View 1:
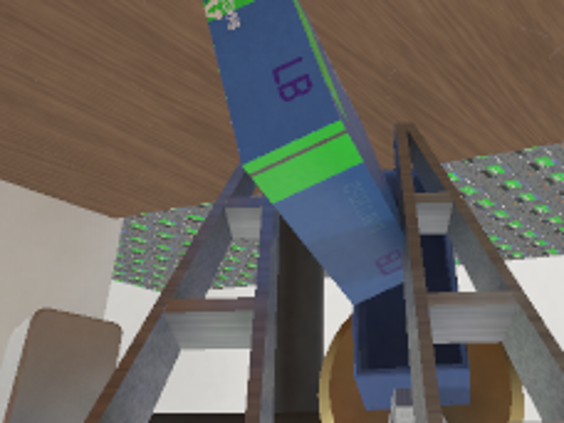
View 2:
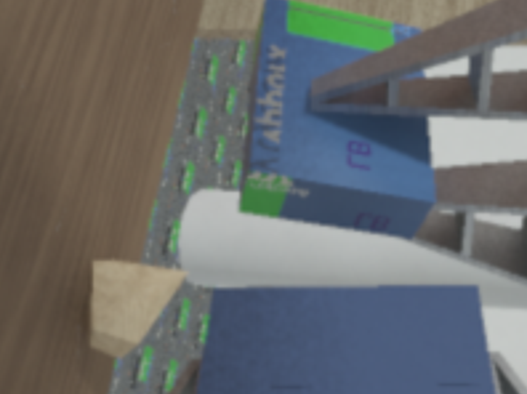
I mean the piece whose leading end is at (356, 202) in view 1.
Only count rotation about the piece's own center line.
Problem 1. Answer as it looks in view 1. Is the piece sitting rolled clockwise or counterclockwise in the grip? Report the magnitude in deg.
17° counterclockwise
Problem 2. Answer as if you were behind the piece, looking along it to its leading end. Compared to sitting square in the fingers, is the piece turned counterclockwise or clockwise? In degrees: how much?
17° counterclockwise
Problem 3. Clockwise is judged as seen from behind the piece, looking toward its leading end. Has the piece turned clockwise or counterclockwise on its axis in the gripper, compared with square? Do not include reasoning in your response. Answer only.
Counterclockwise
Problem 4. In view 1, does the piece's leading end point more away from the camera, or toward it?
Away
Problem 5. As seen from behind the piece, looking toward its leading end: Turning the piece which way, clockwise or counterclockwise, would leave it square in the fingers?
Clockwise
